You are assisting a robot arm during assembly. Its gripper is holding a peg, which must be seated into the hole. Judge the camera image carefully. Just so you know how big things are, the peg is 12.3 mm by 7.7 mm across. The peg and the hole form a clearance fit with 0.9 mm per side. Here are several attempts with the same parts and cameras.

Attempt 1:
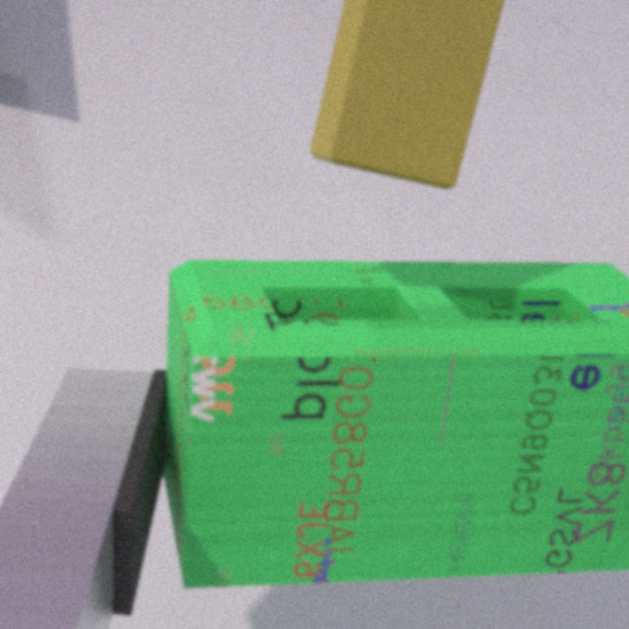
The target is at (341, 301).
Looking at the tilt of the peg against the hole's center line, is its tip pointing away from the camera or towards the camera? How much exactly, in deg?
13 deg towards

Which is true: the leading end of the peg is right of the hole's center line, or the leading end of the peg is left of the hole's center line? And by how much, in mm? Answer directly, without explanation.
2 mm right

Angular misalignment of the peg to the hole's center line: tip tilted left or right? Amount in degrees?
8 deg left

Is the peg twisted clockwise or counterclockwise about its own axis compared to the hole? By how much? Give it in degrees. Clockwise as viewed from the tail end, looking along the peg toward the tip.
1 deg counterclockwise

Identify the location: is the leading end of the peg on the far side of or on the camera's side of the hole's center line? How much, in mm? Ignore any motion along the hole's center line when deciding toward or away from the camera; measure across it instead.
1 mm to the far side
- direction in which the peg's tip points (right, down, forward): [-0.22, 0.95, 0.23]
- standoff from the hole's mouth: 13 mm

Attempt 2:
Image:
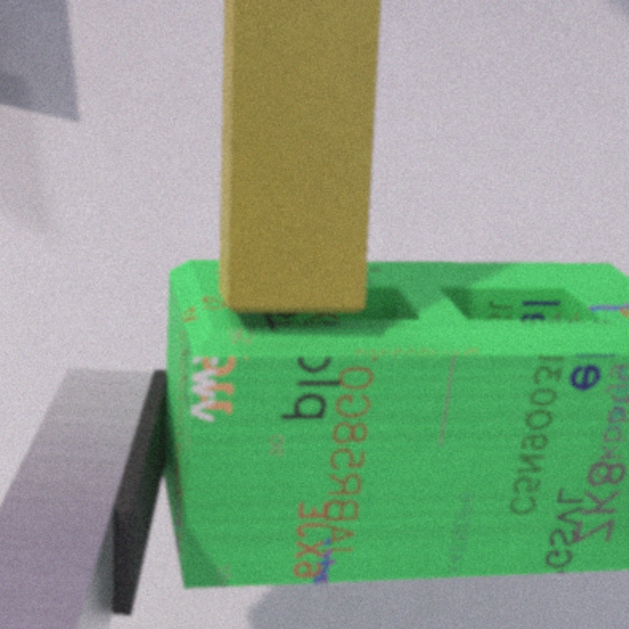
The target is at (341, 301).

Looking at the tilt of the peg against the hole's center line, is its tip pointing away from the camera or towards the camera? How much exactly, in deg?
9 deg towards

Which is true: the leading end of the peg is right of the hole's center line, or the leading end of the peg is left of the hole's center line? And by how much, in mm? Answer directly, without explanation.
5 mm left

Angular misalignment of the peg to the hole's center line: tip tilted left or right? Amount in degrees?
3 deg right

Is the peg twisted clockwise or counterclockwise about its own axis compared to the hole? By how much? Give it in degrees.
2 deg clockwise

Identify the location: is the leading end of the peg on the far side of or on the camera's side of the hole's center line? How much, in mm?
7 mm to the camera's side
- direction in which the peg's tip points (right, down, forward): [-0.03, 0.96, 0.28]
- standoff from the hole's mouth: 2 mm

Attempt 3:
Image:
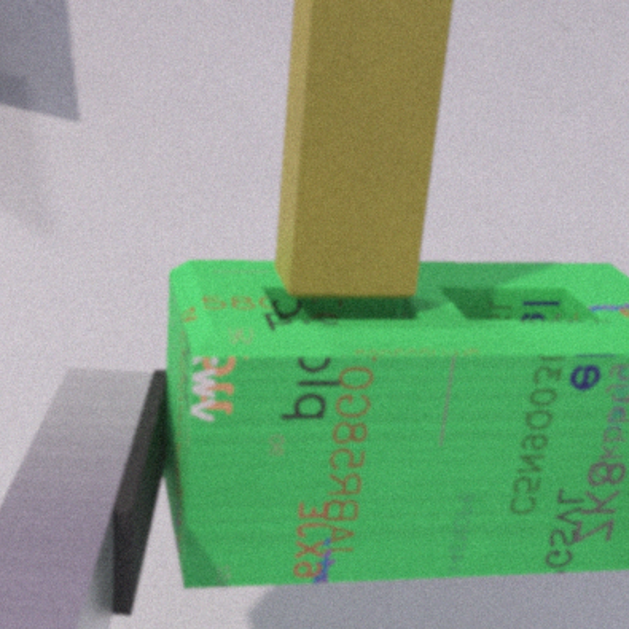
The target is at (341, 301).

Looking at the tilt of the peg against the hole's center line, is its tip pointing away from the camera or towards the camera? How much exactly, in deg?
0 deg

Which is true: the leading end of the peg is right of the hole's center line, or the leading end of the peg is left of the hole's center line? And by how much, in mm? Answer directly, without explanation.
0 mm

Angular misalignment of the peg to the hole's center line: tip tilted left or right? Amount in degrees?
0 deg

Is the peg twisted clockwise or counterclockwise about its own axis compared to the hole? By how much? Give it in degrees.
0 deg

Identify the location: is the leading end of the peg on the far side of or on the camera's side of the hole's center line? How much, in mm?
0 mm
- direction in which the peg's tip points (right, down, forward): [-0.06, 0.90, 0.43]
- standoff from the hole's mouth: 2 mm

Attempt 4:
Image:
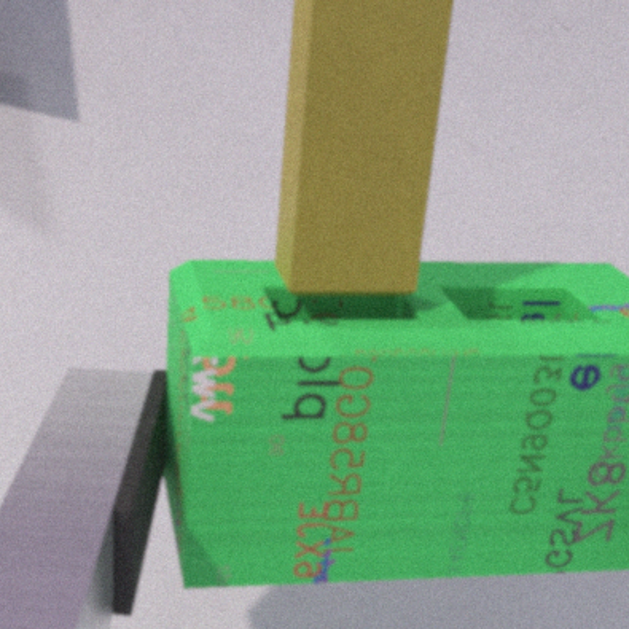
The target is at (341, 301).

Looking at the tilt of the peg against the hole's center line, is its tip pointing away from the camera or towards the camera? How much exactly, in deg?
0 deg

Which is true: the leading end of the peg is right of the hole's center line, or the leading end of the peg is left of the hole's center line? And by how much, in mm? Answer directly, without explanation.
0 mm

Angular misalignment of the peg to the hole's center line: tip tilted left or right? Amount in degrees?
0 deg

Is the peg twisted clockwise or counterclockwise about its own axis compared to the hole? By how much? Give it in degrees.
0 deg

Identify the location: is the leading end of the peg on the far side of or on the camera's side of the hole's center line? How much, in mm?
0 mm
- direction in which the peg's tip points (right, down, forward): [-0.06, 0.90, 0.43]
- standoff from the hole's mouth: 2 mm

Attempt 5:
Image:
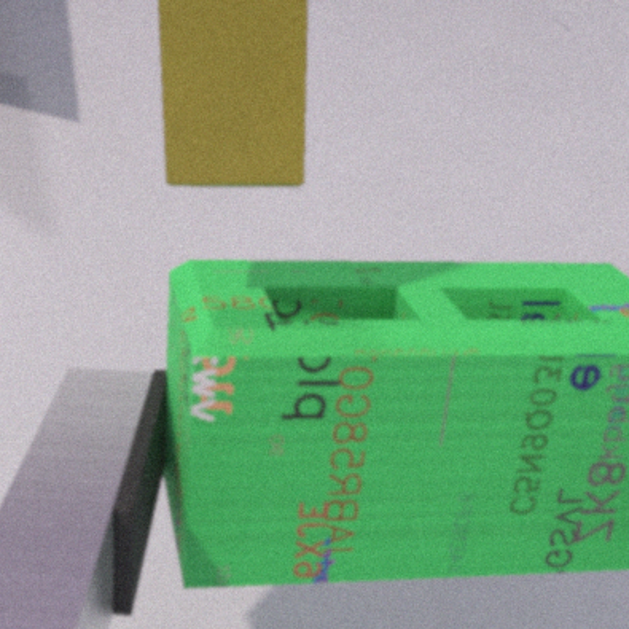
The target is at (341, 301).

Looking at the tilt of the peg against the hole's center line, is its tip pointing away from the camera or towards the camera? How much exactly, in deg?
5 deg away

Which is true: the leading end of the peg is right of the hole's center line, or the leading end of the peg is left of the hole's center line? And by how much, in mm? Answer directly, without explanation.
11 mm left

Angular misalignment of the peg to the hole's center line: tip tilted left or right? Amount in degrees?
3 deg right

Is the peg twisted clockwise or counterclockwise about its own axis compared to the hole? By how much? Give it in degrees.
10 deg clockwise

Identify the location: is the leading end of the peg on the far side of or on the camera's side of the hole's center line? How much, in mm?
3 mm to the camera's side
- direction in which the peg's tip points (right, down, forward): [0.00, 0.86, 0.50]
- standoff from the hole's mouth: 13 mm

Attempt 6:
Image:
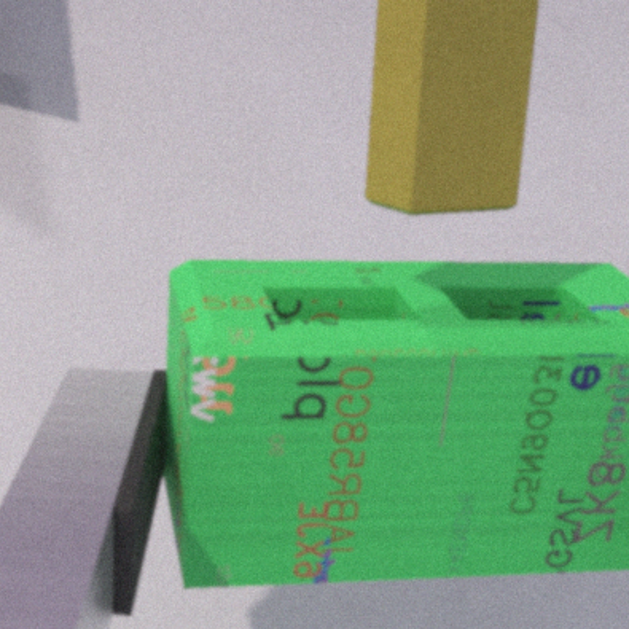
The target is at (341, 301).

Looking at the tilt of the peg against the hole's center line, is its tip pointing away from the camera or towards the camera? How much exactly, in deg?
6 deg towards

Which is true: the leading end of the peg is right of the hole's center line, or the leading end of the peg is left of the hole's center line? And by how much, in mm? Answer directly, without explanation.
8 mm right

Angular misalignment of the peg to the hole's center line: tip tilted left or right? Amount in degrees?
2 deg right

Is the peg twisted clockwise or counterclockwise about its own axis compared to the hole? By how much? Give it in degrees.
18 deg counterclockwise

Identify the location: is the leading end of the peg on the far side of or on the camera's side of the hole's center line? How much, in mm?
3 mm to the far side
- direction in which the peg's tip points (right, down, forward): [-0.03, 0.95, 0.32]
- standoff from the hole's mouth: 10 mm

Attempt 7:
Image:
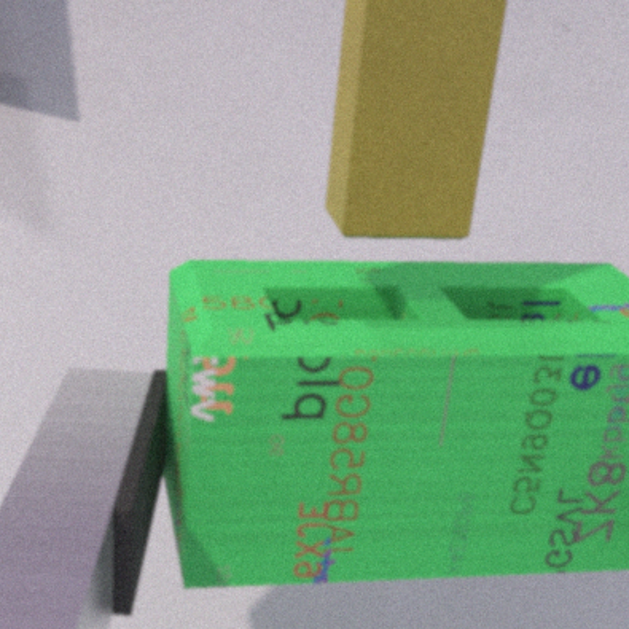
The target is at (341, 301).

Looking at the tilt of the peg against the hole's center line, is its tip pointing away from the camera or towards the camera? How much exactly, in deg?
2 deg away

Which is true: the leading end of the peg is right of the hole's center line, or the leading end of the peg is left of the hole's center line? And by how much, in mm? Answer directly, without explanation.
4 mm right

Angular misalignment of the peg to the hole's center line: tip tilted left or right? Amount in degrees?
1 deg left

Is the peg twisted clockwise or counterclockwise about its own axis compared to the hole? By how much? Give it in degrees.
1 deg clockwise

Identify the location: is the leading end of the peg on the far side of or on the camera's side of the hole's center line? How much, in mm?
1 mm to the far side
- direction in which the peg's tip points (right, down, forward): [-0.07, 0.89, 0.46]
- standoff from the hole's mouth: 8 mm

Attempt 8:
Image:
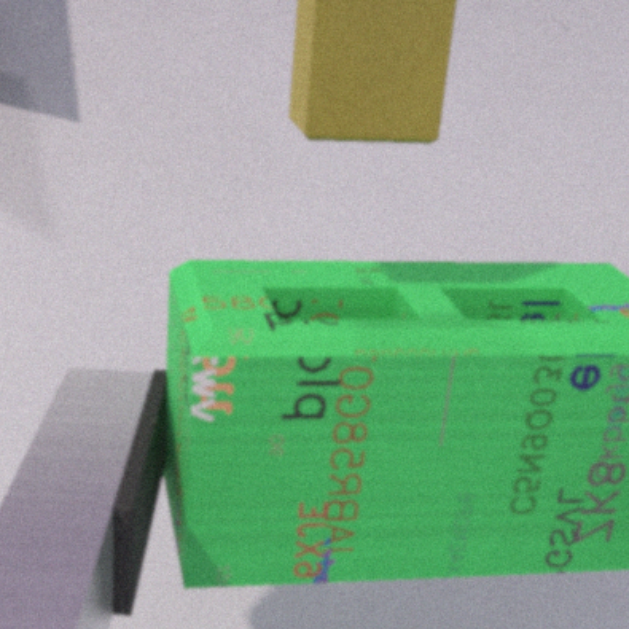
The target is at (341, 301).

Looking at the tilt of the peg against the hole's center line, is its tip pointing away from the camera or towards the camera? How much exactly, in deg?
0 deg

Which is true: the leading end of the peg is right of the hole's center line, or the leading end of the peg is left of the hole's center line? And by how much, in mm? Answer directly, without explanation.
0 mm

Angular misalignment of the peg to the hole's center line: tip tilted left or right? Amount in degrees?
0 deg

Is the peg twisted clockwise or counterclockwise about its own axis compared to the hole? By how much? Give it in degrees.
0 deg

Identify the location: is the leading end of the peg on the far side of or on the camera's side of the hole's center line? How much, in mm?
0 mm
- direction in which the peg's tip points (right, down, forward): [-0.06, 0.90, 0.42]
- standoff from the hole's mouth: 16 mm
